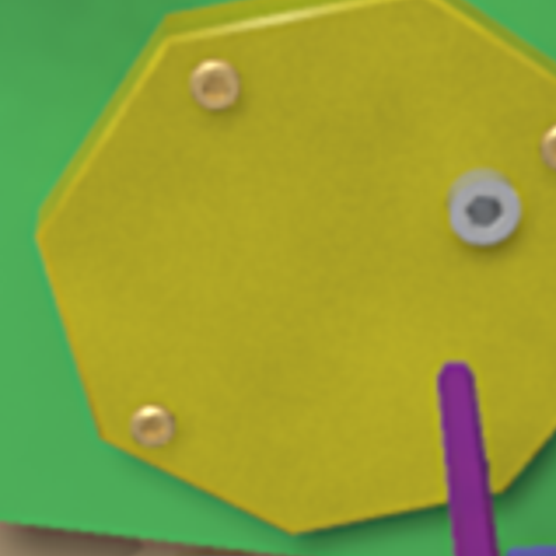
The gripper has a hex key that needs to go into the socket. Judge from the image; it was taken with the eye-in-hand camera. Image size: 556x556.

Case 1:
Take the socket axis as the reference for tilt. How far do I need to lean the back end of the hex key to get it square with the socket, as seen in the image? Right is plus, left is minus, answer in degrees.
3°
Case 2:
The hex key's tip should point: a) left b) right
a
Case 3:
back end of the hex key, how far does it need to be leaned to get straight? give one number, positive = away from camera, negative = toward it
+6°
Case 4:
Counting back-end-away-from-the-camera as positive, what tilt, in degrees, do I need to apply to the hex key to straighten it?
6 degrees
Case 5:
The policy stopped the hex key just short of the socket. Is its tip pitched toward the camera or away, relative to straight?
Its tip is pitched away from the camera.
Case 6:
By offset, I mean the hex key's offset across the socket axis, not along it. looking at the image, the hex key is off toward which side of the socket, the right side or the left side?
the left side
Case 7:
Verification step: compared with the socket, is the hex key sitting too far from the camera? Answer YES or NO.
NO
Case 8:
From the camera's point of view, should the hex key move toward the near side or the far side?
Toward the far side.
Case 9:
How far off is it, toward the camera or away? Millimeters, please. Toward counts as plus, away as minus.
+5 mm
